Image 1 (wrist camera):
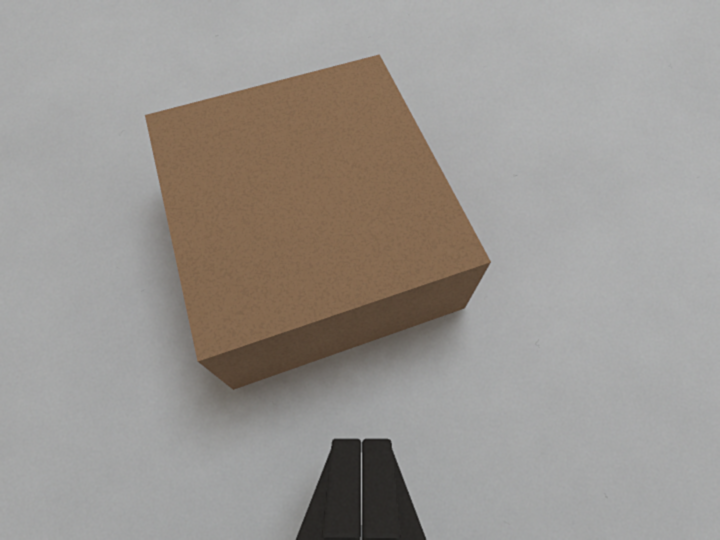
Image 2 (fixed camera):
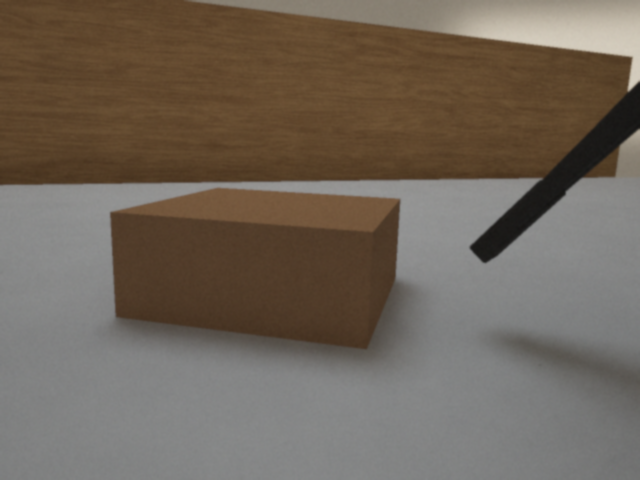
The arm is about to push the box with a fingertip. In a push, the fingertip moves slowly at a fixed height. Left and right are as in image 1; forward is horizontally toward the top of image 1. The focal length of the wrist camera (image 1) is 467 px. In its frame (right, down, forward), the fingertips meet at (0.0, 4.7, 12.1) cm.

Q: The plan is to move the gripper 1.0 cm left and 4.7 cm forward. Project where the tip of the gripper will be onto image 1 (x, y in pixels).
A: (327, 284)

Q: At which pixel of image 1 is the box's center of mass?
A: (309, 214)

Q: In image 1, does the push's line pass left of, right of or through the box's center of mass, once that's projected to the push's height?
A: Through it

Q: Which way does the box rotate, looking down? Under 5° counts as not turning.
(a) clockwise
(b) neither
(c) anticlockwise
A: b

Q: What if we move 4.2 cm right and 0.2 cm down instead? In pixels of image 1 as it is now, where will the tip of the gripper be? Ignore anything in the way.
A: (520, 451)

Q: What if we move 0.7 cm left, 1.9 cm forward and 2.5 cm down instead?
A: (341, 394)

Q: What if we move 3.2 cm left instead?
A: (237, 450)

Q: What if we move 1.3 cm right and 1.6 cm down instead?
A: (405, 454)

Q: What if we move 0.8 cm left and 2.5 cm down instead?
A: (336, 457)
